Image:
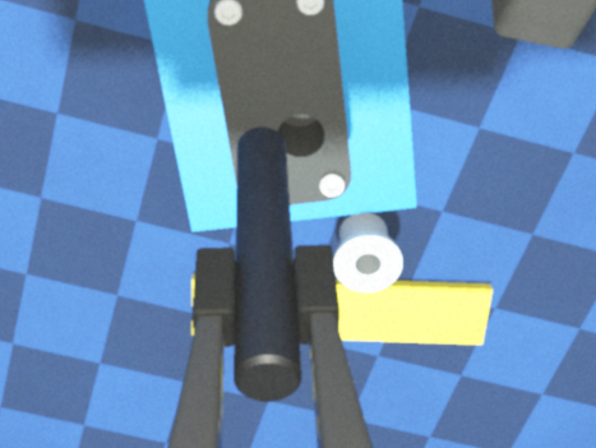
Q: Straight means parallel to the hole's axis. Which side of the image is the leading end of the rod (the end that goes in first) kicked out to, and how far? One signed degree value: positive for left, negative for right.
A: 1.7°
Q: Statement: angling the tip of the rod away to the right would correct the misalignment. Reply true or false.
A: true
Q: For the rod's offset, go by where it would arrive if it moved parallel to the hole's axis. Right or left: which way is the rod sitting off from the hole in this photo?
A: left
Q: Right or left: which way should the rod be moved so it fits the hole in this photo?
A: right
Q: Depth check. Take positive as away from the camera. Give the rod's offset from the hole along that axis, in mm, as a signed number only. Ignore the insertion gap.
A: -8.1
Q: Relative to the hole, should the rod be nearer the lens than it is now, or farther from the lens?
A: Farther
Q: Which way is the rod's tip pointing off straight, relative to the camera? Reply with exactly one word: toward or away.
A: toward
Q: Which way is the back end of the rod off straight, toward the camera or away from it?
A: Away from the camera, by 6.3°.
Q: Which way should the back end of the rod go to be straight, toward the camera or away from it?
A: Toward the camera, by 6.3°.
